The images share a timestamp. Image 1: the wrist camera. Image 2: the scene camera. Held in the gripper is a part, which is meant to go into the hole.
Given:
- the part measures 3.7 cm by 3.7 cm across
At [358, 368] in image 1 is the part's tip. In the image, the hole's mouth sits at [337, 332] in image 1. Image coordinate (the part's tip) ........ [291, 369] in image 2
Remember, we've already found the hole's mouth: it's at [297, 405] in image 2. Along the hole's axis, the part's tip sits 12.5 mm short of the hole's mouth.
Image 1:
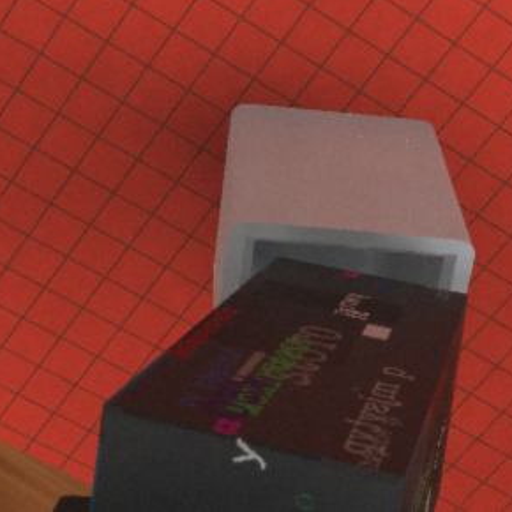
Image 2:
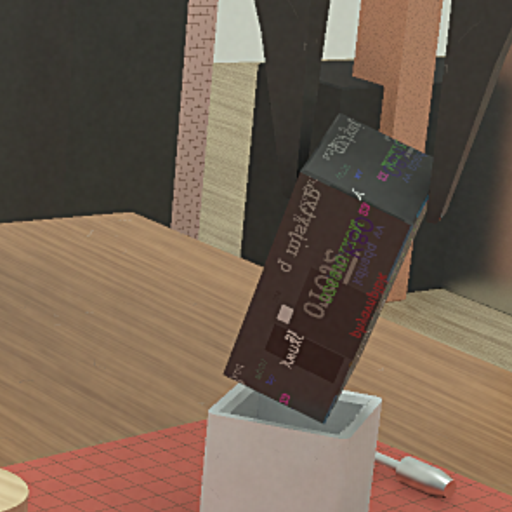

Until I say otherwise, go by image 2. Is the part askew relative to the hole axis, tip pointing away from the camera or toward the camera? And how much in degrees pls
away, 24 degrees

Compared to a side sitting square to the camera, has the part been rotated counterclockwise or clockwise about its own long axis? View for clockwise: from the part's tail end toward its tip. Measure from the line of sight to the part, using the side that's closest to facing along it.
clockwise

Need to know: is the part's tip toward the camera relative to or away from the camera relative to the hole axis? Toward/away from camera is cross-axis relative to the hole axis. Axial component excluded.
toward

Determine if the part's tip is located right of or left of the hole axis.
left

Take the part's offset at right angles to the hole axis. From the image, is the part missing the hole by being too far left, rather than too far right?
Yes

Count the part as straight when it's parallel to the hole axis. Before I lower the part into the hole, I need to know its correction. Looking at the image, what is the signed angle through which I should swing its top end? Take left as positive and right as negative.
13°

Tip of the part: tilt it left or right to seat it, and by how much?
Right by 13°

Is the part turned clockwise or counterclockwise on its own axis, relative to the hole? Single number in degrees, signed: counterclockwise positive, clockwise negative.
1
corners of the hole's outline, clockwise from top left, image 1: [254, 245], [445, 262], [414, 413], [234, 399]
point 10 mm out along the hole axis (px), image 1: [341, 365]
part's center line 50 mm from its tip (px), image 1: [297, 471]
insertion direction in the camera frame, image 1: [-0.02, -0.39, 0.92]
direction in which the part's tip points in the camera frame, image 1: [0.26, -0.02, 0.97]
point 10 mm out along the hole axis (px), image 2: [300, 376]
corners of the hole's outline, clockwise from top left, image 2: [226, 411], [260, 379], [365, 399], [336, 432]
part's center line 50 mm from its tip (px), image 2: [338, 256]
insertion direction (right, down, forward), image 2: [-0.09, 0.93, 0.36]
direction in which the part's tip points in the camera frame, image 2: [-0.28, 0.67, 0.69]
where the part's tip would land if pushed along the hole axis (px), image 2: [287, 405]
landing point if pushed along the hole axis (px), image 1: [352, 327]
